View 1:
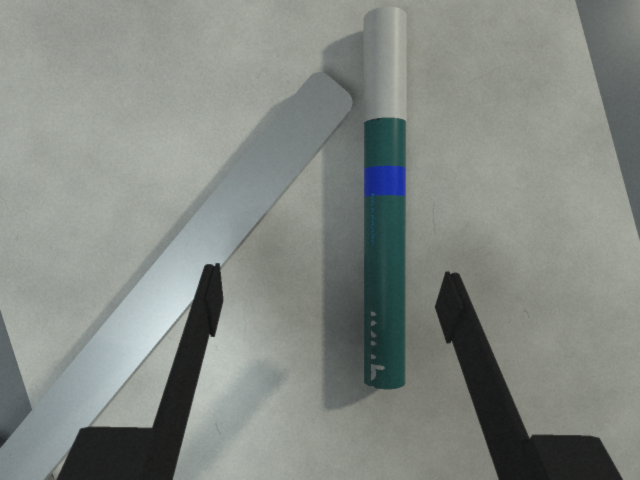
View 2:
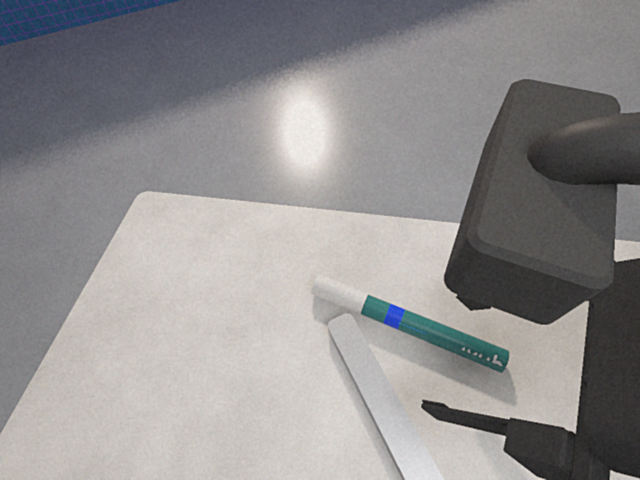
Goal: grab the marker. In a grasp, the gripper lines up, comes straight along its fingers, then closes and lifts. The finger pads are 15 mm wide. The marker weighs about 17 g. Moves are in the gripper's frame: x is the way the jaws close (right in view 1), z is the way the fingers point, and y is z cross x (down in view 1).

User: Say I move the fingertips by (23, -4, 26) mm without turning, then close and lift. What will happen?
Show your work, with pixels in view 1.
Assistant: Open fingertips: (302, 225) and (489, 233)
Their height above the table: 24 mm
Way in: clear.
Between the pads: nothing. They close 5 mm short of it.
Answer: The fingers miss it, and close on air.

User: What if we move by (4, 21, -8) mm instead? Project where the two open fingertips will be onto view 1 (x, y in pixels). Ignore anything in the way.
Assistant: (236, 348) and (444, 354)

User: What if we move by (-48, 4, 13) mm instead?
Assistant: (81, 260) and (285, 267)

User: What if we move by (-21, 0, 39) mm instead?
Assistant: (184, 209) and (361, 216)

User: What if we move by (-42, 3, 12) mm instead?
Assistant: (97, 259) and (302, 266)
